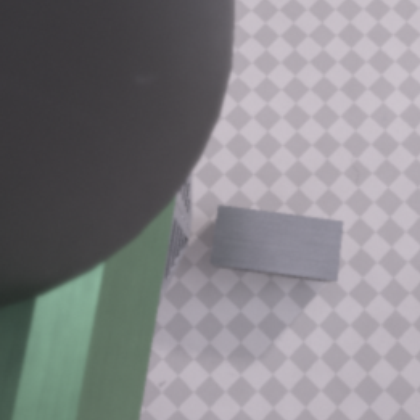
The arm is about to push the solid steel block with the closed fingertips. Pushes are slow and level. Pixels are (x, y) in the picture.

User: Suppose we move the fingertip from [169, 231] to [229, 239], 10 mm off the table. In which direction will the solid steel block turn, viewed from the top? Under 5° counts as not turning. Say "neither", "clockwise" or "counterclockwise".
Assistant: neither
